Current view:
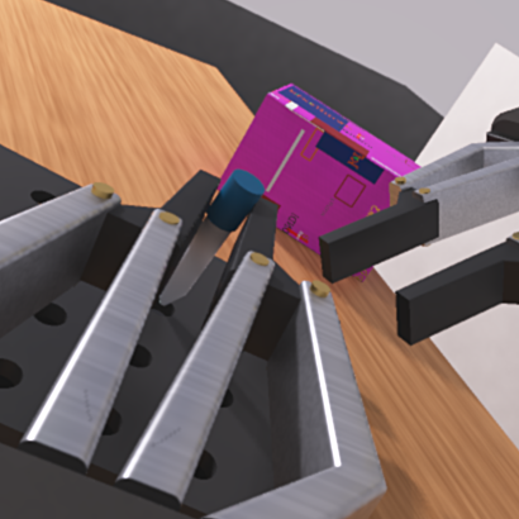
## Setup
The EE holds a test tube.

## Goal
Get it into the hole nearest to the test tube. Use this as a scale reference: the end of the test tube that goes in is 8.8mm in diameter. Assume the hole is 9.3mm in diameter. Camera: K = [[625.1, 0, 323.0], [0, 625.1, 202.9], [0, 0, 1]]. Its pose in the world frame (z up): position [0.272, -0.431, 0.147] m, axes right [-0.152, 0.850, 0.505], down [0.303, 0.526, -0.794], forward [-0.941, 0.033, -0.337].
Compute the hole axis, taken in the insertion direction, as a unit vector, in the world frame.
[0.00, 0.00, -1.00]
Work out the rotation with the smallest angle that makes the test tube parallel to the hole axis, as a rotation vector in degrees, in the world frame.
[5, -4, 0]
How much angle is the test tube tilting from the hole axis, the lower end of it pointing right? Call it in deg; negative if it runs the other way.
-5
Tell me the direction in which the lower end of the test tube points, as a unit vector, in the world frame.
[-0.06, -0.09, -0.99]
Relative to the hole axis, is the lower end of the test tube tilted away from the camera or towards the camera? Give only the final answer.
Away
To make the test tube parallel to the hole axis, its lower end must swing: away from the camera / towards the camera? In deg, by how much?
Towards, 4 deg
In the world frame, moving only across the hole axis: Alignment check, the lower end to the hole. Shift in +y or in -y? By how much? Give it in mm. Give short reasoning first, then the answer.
Move right ≈ 0.1 mm, along [-0.12, 0.99, 0.00]
Move away from the camera ≈ 0.0 mm, along [-0.99, -0.12, 0.00]
y: 0.1 × 0.99 + 0.0 × -0.12 = 0.1 mm
=> +y, 0.1 mm
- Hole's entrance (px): (161, 306)
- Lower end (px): (162, 302)
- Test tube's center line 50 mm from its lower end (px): (245, 186)
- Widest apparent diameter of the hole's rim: 30 px
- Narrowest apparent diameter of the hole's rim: 17 px
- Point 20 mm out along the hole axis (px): (188, 257)
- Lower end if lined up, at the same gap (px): (163, 302)
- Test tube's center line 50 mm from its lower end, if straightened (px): (235, 174)
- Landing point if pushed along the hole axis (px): (161, 306)
